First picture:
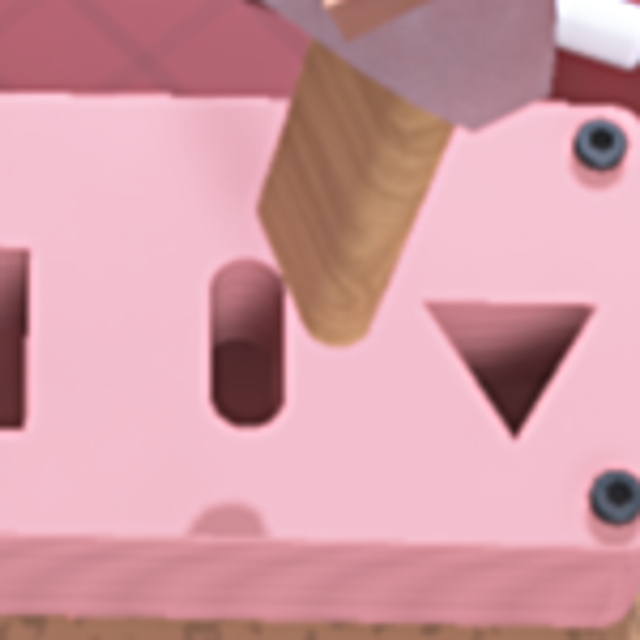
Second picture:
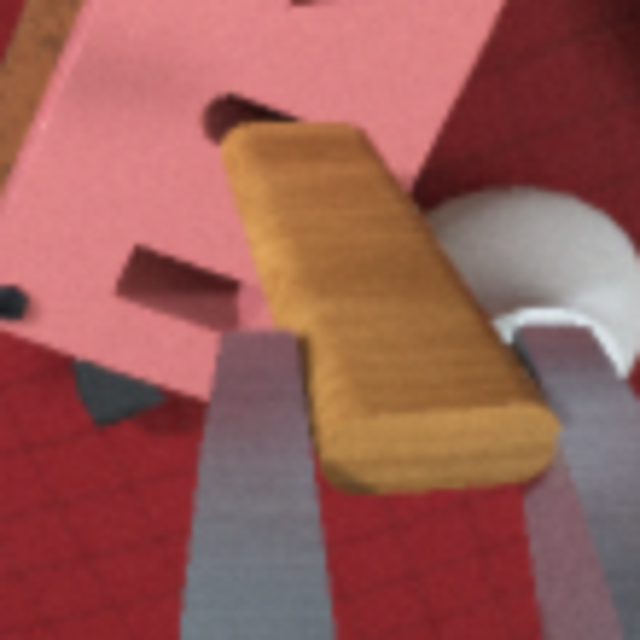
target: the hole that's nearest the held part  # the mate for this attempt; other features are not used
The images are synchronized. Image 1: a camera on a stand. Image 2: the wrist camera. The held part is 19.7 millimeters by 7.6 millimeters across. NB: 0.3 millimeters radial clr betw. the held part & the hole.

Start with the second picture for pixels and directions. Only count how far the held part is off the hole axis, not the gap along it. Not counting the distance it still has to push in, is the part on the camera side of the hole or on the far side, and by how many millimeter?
On the camera side, 4.8 mm.
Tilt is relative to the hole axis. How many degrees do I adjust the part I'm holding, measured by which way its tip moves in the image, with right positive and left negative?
4°
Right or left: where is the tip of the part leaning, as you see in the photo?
left
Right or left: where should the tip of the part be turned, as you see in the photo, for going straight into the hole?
right
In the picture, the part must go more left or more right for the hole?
More left
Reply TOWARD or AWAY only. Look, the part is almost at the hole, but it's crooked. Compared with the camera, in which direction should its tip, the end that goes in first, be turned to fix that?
TOWARD
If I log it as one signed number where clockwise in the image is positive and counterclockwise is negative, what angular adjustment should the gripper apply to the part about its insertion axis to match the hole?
21°
